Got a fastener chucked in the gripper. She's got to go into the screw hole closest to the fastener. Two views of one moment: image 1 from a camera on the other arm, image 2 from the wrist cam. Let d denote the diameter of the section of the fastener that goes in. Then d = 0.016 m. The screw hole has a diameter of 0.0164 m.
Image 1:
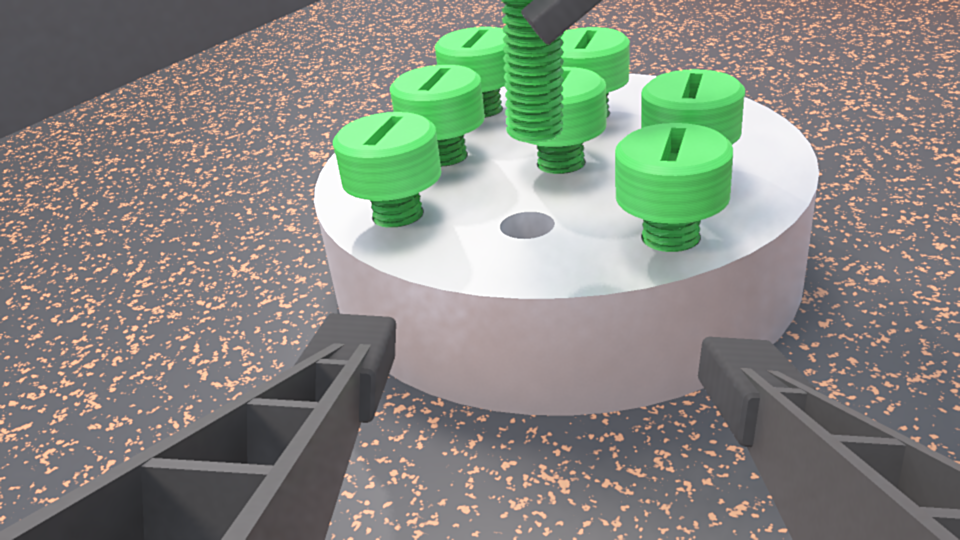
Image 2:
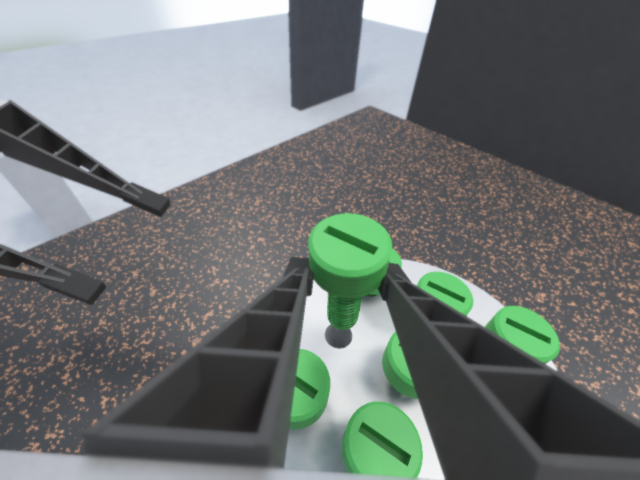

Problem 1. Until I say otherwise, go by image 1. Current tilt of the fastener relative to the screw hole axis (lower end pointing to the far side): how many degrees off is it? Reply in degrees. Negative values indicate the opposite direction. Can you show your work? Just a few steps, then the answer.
If it were straight, the fastener would be seen about 66° from end-on
It's seen about 64° from end-on
Its top leans 66 - 64 = 2° to the near side, so its lower end points to the far side
=> 2

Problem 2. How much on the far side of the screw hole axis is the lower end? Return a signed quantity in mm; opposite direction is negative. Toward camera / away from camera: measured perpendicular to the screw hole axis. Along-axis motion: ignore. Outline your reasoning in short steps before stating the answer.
Image 1: lower end at (534, 131), screw hole at (527, 224)
Image 2: lower end at (342, 316), screw hole at (338, 335)
Let g be the gap along the axis, d the offset away from image 1's camera, and s the offset to the right in image 1
s ≈ 4.0 mm
In image 1 it looks 25.6 mm out along the axis: 0.87 g + 0.5 d = 25.6
In image 2 it looks 0.3 mm across the axis (right is positive): 1.0 d - 0.05 s = 0.3
Solving: g = 29.1 mm, d = 0.5 mm
=> 0.5

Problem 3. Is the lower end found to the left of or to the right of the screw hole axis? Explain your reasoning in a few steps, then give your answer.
Lower end at (534, 131), screw hole at (527, 224)
Gap along the axis ≈ 29.2 mm
Pushed straight in, it lands at (540, 223)
Its miss has a component of 13.7 px right
Scale that way ≈ 3.39 px/mm
Offset = 13.7 / 3.39 = 4.0 mm
=> Right

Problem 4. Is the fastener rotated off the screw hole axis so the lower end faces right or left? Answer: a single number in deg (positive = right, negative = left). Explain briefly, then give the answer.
Lower end at (534, 131)
20 mm back along its center line: (533, 61)
If it were straight, that would be at (530, 61)
The difference has a component of 3.5 px right
At about 3.81 px/mm, that's 3.5 / 3.81 = 0.9 mm
Its top leans asin(0.9 / 20) = 3° that way, so its lower end points left
=> -3
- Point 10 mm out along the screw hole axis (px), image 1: (524, 194)
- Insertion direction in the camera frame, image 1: [0.10, 0.84, 0.54]
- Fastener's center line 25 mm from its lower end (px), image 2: (345, 289)
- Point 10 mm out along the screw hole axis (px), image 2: (340, 326)
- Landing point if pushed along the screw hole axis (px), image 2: (337, 341)

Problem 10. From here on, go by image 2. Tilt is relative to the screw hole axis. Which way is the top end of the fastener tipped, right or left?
It's tipped left.

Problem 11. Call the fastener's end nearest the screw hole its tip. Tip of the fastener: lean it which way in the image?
Left

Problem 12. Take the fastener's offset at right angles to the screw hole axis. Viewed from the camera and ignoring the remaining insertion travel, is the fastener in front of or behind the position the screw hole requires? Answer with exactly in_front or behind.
in_front
